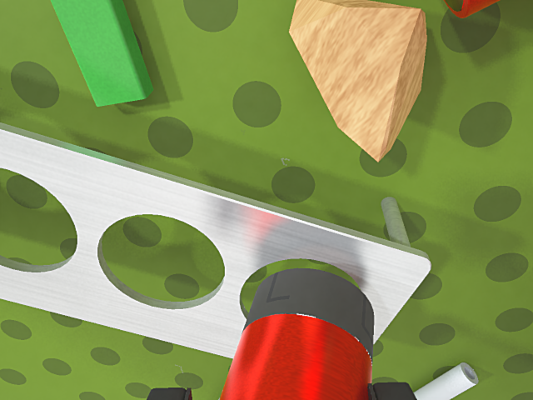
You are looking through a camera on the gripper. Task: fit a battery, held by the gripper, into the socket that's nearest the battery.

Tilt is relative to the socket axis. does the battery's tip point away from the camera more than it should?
no
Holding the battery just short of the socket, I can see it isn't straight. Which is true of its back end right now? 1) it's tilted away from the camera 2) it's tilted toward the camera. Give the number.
1
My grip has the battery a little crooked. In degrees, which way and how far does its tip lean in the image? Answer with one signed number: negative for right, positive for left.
-9°
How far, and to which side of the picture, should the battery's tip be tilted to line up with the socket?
9° to the left
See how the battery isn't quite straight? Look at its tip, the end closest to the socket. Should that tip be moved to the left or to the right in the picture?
Left
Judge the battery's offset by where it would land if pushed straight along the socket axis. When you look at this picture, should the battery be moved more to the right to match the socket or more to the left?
left
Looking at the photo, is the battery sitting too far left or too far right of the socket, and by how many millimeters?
Too far right, 3 mm
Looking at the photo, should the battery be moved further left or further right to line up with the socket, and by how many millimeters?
Further left, 3 mm
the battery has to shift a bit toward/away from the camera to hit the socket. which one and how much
away, 3 mm
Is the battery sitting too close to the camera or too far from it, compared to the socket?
Too close
